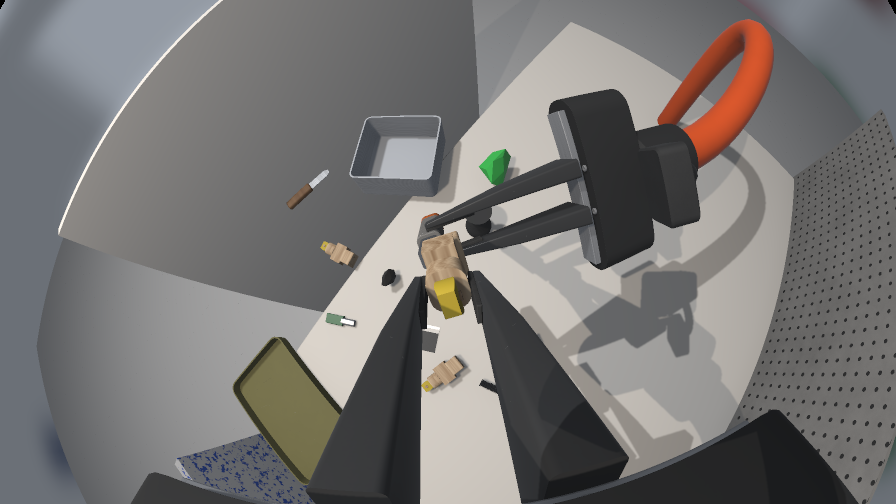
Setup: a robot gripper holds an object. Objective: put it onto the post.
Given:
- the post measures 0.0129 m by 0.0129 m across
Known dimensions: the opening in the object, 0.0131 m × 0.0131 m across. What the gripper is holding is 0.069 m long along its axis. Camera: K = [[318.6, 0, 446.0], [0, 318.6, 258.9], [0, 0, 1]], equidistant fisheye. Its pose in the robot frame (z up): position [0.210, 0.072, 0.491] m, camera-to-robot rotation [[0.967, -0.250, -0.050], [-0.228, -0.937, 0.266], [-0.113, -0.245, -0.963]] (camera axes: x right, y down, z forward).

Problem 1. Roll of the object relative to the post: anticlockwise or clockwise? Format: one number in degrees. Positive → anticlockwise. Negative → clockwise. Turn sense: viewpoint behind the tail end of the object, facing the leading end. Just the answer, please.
-2

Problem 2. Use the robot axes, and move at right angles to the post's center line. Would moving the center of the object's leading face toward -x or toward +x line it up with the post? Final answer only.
-x

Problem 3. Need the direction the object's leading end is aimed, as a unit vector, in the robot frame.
[0.00, 0.57, -0.82]

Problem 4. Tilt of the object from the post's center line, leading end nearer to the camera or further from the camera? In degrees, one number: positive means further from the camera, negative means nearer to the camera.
-2

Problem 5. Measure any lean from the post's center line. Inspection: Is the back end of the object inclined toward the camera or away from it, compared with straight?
The back end is inclined 2° away from the camera.

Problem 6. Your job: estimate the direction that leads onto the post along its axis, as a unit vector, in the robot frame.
[0.00, 0.54, -0.84]

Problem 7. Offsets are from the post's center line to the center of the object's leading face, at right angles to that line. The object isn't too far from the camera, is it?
No, it isn't.

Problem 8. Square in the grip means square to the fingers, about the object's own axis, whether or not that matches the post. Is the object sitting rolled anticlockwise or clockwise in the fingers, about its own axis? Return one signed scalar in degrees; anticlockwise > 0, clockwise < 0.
12

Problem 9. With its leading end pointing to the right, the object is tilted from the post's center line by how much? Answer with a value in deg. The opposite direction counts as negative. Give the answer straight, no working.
0

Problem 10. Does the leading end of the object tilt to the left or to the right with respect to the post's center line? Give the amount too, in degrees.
0°

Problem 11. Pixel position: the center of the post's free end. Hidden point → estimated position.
[430, 257]

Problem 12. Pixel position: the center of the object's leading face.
[444, 252]

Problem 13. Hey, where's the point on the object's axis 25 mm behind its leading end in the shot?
[446, 267]

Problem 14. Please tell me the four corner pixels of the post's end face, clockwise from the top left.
[416, 251], [436, 244], [443, 263], [424, 270]

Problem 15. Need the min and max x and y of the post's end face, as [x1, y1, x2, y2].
[416, 244, 443, 270]

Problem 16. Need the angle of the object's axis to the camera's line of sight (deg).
19

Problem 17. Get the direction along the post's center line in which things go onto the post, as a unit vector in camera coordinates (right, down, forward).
[-0.03, -0.30, 0.95]

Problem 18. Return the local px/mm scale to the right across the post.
1.6

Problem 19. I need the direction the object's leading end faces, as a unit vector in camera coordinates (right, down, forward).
[-0.04, -0.34, 0.94]

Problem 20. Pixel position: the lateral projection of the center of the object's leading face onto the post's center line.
[430, 257]

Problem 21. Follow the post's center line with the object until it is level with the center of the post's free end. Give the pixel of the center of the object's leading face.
[444, 252]
